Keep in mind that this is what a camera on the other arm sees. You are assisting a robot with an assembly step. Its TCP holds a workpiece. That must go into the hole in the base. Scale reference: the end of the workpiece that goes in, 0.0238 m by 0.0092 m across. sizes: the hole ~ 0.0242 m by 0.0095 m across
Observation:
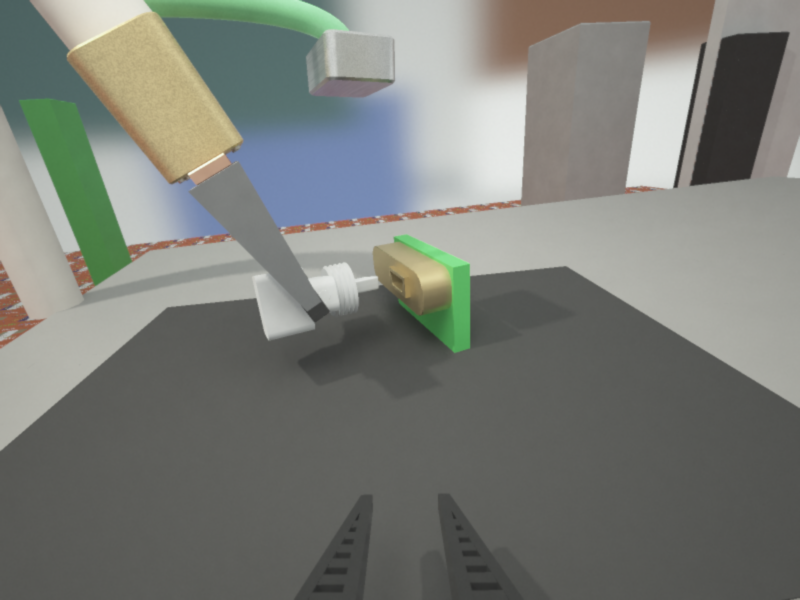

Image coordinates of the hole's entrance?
(396, 281)
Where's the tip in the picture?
(373, 282)
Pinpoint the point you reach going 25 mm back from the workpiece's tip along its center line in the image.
(340, 289)
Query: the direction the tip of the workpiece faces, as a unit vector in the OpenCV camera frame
[0.90, -0.21, 0.38]
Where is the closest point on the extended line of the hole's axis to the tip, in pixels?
(373, 286)
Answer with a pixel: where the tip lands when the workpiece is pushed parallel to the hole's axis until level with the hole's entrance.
(396, 277)
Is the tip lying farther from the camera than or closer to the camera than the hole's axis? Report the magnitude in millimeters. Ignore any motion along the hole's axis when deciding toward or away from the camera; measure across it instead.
Can't tell exactly from this view: somewhere between 9.0 mm closer and 2.0 mm farther. A closer look or another angle would help.
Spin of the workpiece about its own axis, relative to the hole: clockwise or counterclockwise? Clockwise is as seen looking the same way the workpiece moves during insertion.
counterclockwise
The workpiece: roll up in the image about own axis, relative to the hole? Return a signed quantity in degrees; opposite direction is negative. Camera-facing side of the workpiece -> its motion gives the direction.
+17
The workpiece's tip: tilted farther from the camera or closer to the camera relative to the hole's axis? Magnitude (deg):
3° farther
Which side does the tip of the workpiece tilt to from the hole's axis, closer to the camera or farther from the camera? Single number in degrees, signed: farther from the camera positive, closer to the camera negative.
+3
